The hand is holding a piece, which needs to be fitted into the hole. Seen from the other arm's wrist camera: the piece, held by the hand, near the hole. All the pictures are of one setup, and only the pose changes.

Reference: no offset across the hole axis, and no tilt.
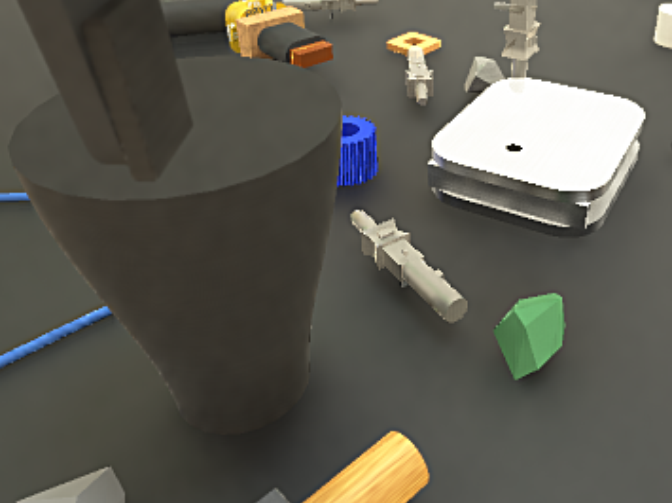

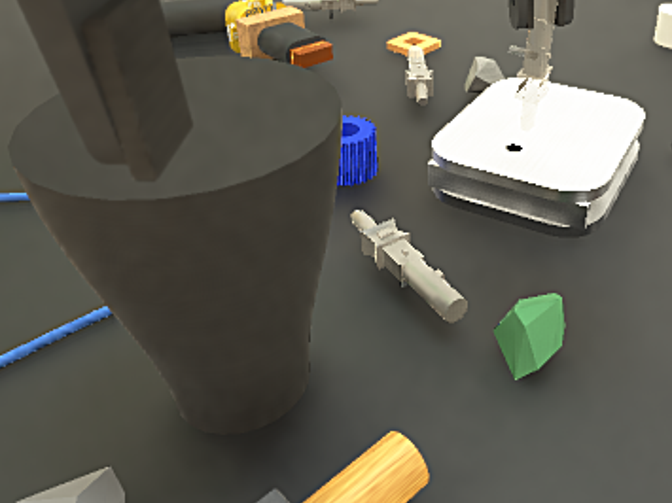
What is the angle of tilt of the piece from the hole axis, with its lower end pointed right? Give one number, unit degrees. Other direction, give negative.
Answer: -3
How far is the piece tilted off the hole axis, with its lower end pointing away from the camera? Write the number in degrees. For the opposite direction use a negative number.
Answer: 4
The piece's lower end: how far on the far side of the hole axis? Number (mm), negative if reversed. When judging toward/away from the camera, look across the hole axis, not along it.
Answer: 1.6
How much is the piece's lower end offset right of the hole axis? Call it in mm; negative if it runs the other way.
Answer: 4.4
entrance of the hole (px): x=513, y=148

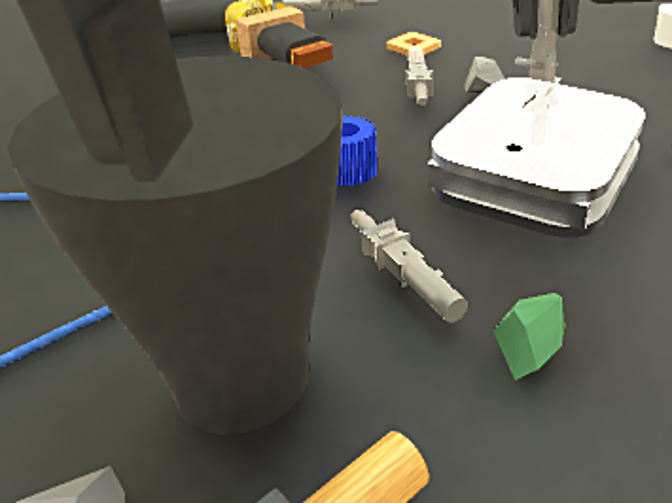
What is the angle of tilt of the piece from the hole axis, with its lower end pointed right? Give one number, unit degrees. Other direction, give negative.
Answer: 1
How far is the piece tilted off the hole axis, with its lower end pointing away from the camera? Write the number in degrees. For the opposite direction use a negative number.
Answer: -3
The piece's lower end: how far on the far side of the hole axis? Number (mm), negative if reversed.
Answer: -5.0
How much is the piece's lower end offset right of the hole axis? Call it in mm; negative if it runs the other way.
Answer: 9.0
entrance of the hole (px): x=513, y=148

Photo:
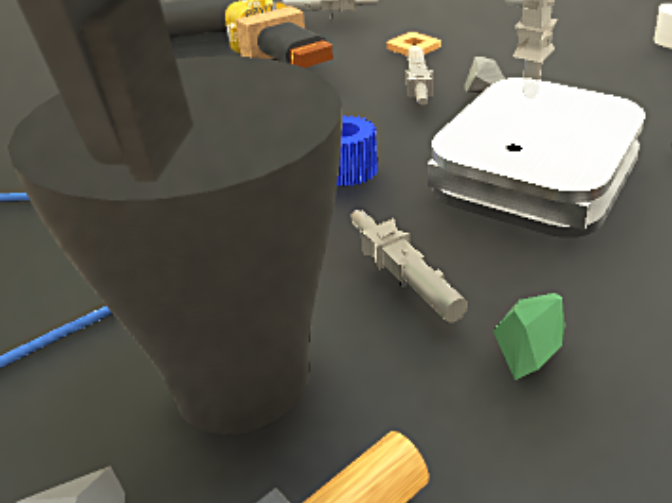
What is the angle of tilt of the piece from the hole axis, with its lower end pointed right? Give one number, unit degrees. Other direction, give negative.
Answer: 0
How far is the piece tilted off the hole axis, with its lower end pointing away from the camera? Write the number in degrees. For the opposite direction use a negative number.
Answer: 0
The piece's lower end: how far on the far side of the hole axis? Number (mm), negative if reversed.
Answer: -25.3
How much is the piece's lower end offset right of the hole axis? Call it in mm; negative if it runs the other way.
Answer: 4.7
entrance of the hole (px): x=513, y=148

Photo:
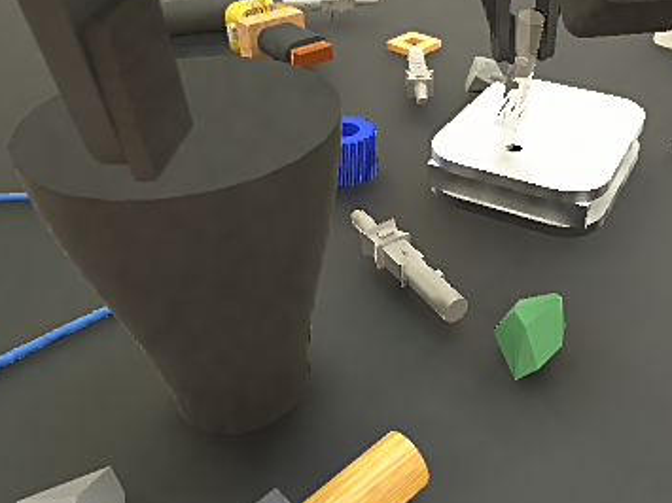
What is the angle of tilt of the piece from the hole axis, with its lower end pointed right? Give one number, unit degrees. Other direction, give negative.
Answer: -6
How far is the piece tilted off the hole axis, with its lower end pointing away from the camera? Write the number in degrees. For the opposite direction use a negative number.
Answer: 14
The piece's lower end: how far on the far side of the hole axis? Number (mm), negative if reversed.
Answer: -1.4
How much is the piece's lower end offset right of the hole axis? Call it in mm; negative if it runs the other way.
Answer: -3.3
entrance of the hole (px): x=513, y=148
